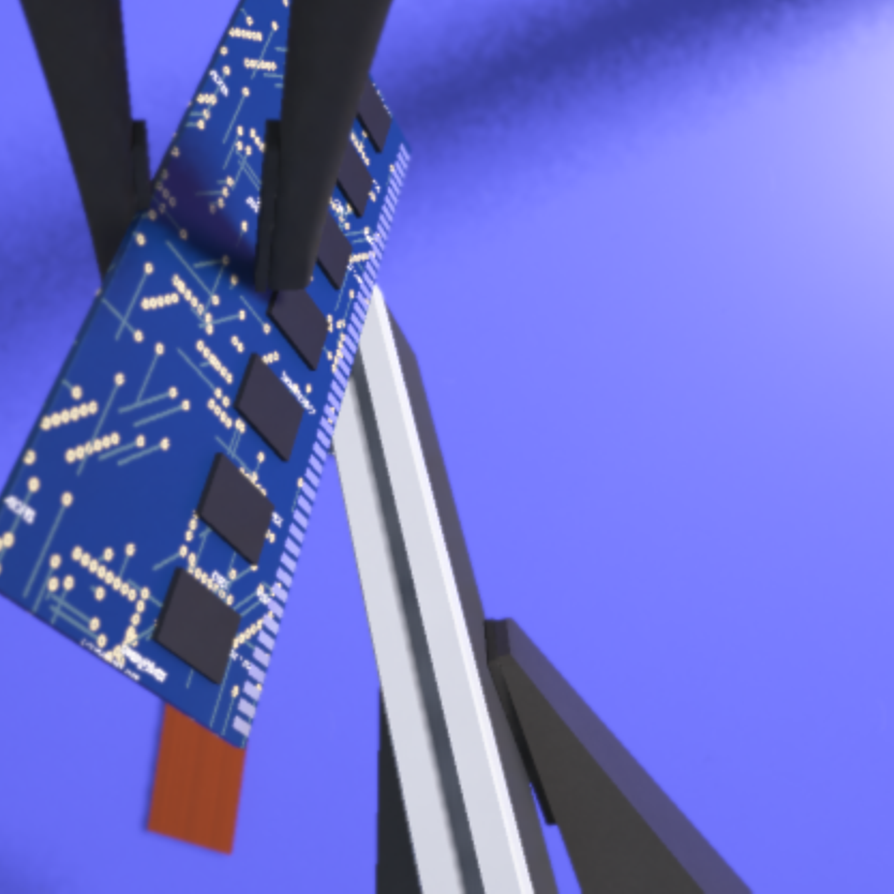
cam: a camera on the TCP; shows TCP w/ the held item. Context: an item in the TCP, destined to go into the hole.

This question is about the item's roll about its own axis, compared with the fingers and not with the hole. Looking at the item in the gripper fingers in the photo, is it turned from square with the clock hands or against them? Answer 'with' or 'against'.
with
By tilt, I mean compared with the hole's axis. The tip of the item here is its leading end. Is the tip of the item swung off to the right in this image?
Yes.
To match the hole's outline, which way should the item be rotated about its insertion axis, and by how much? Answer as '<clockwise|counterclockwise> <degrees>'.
counterclockwise 21.2
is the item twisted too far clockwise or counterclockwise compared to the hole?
clockwise
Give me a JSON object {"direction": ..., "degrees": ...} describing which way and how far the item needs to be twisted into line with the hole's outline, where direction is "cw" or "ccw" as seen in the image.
{"direction": "ccw", "degrees": 21.2}
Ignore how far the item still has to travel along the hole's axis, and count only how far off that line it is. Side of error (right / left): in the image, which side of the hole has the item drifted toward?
Left
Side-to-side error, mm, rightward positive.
-3.8 mm
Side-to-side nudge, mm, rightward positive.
3.8 mm
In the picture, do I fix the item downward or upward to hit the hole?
Fix it downward in the picture.
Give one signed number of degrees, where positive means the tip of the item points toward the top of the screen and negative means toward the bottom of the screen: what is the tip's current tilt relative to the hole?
-14.0
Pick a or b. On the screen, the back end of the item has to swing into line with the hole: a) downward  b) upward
a
